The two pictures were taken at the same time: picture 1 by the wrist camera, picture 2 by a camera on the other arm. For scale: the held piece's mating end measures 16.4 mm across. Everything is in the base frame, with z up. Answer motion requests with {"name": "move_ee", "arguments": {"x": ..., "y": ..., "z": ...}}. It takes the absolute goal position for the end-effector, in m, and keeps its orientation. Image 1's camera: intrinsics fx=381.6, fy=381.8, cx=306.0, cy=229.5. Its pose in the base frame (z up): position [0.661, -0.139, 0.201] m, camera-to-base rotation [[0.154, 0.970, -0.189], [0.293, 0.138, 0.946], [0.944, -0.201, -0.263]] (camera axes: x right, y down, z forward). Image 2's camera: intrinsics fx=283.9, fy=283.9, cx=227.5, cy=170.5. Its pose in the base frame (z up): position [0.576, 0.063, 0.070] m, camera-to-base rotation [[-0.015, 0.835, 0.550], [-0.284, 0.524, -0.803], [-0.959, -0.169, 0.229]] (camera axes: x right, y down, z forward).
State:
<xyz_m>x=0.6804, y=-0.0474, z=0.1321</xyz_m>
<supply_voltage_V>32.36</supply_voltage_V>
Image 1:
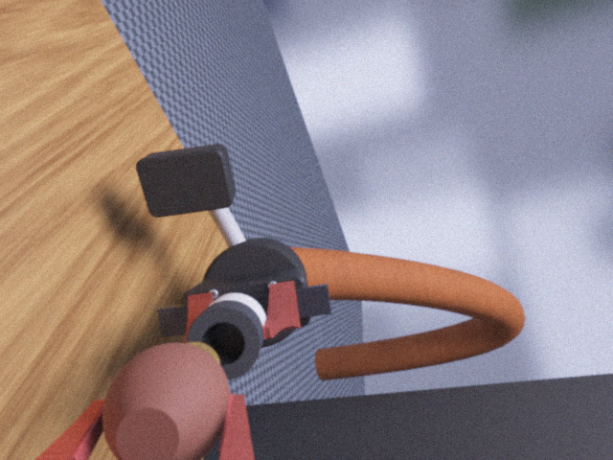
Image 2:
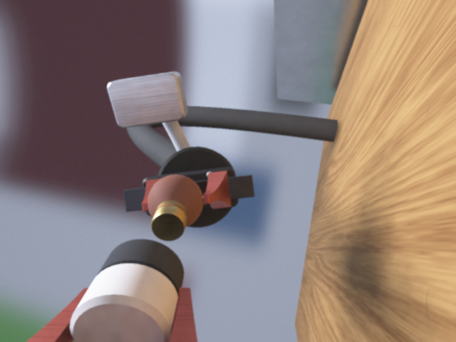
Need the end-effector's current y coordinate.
-0.0474 m
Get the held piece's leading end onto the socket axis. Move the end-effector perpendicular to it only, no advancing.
{"name": "move_ee", "arguments": {"x": 0.6826, "y": -0.0460, "z": 0.1351}}
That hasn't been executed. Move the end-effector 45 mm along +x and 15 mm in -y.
{"name": "move_ee", "arguments": {"x": 0.7254, "y": -0.0624, "z": 0.1321}}
